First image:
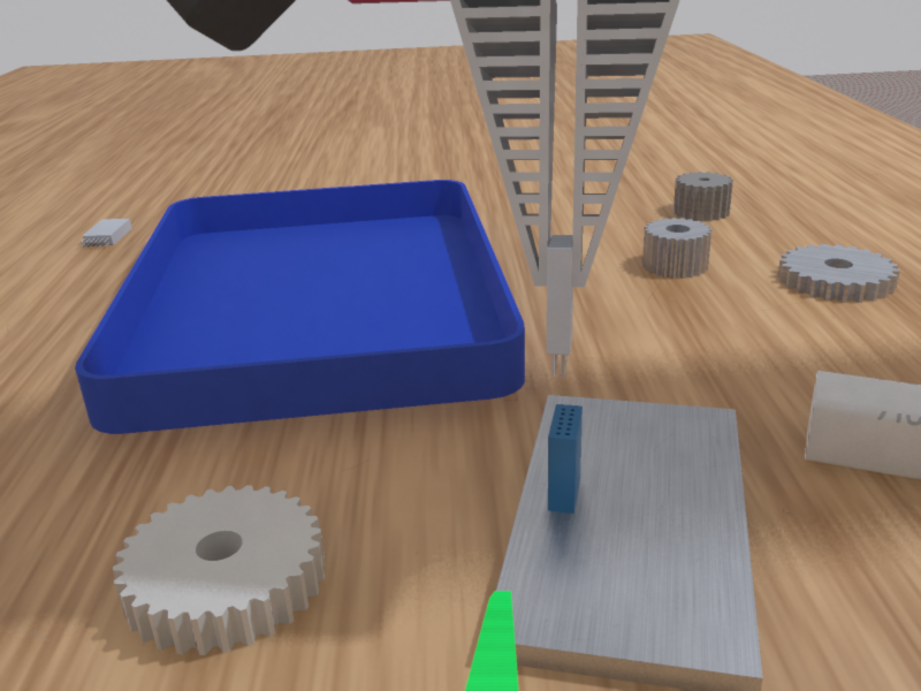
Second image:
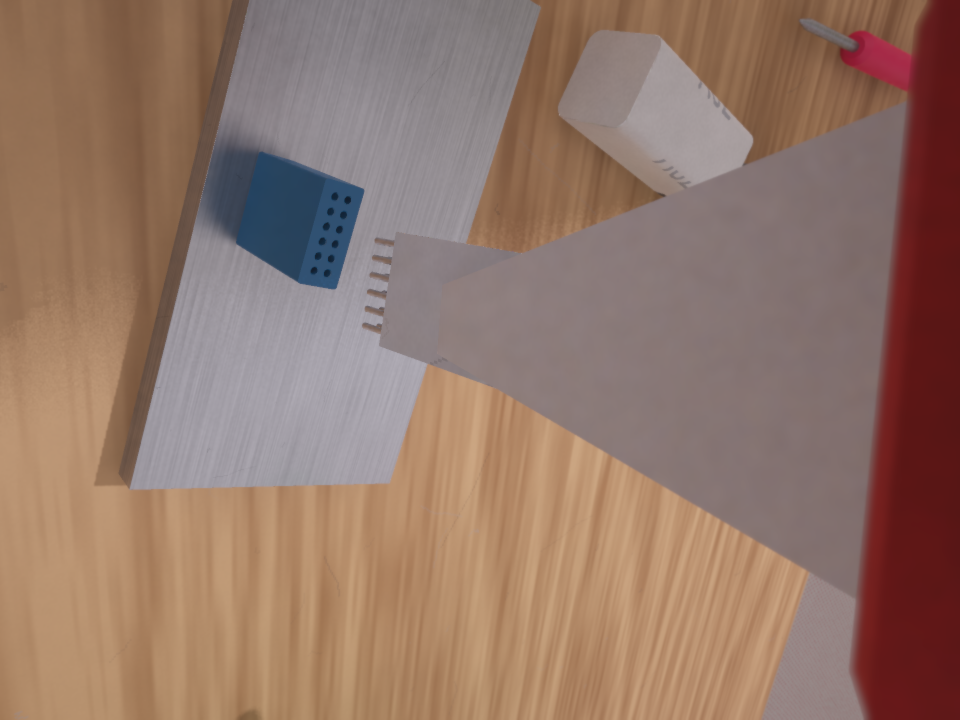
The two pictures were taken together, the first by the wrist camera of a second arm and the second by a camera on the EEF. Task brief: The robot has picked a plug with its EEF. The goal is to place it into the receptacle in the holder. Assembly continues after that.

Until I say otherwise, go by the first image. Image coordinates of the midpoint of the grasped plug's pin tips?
(559, 368)
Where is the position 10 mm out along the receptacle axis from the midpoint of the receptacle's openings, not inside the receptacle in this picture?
(566, 390)
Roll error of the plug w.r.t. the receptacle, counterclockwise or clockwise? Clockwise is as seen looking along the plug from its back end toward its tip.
Counterclockwise
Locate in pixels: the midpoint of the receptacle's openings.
(565, 421)
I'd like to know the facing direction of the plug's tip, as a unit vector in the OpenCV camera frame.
[0.02, 0.95, 0.32]
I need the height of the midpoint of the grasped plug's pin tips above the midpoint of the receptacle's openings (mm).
18 mm
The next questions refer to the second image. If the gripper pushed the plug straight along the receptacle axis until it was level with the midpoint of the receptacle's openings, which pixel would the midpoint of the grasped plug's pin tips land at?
(318, 251)
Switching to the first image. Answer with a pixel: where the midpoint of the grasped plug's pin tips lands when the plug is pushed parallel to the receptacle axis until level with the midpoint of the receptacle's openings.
(558, 426)
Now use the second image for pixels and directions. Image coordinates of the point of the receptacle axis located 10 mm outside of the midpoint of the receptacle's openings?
(362, 251)
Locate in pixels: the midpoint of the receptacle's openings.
(331, 235)
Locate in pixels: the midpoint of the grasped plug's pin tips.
(377, 284)
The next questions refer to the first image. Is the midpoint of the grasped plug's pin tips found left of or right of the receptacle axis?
Left
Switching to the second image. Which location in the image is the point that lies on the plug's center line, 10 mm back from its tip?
(417, 294)
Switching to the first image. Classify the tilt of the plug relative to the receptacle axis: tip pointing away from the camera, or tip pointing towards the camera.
Towards
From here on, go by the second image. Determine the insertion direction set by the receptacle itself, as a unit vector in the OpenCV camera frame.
[-0.63, -0.36, 0.69]
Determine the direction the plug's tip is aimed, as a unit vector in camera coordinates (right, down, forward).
[-0.65, -0.22, 0.73]
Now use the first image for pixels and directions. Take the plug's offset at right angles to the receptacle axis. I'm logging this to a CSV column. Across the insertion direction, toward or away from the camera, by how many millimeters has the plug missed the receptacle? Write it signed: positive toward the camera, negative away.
3
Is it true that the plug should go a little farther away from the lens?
Yes
